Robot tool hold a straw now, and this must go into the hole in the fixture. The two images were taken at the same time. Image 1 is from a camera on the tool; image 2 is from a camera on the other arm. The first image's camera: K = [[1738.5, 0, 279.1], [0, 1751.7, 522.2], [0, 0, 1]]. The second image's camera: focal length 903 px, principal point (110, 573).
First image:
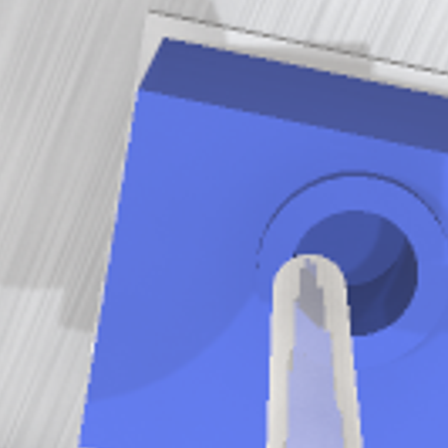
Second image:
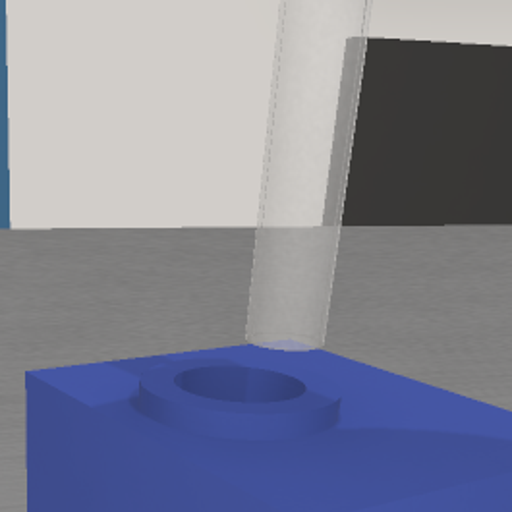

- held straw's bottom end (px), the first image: (309, 290)
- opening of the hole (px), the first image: (354, 274)
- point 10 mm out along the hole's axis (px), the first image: (356, 292)
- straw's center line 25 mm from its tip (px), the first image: (311, 339)
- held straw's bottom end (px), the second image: (284, 341)
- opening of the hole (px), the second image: (239, 383)
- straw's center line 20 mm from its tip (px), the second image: (303, 188)
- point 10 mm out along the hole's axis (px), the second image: (246, 315)
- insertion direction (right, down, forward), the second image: [-0.03, 0.89, 0.46]
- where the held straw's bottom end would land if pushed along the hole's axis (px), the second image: (278, 393)
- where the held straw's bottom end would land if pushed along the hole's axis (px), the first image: (308, 276)
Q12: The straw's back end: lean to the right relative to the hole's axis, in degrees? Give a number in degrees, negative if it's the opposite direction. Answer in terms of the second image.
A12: 0
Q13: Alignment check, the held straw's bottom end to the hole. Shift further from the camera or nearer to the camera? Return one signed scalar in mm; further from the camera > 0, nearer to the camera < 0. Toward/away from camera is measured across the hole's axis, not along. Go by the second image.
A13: +3.9
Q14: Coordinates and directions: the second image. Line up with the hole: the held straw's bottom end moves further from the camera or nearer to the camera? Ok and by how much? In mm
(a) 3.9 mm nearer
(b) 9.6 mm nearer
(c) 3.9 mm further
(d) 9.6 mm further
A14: c
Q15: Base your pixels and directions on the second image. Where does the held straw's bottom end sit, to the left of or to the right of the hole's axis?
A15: right
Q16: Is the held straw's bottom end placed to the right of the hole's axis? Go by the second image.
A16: yes
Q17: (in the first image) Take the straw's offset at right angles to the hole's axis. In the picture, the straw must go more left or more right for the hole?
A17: More right
